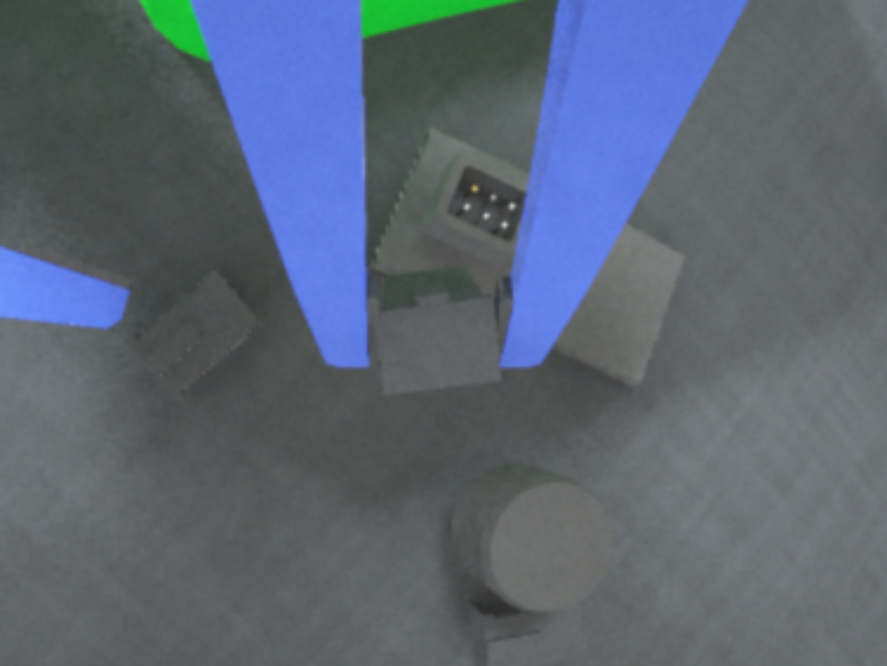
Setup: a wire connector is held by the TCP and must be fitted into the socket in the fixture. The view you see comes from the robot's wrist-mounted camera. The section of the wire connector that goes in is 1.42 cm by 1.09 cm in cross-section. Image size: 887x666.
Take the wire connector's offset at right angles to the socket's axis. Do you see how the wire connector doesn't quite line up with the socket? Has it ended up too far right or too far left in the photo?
It's ended up too far left.

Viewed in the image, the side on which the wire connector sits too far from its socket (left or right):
Left

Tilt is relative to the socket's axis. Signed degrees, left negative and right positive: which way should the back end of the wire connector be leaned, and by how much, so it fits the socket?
+9°

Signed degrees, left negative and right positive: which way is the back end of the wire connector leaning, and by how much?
-9°

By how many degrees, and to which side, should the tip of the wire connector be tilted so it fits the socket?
9° to the left

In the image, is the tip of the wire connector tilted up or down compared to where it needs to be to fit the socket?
up

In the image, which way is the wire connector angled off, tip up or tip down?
Tip up

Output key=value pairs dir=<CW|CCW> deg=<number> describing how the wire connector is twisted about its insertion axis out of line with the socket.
dir=CCW deg=32

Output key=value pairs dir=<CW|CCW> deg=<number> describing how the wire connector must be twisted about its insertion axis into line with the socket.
dir=CW deg=32

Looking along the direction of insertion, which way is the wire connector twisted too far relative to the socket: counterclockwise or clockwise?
counterclockwise

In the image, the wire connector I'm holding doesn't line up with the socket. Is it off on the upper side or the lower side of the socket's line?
lower

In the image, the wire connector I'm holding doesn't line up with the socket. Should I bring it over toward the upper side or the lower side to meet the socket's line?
upper

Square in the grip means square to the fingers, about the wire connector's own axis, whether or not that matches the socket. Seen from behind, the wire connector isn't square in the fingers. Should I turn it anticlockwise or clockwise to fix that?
clockwise
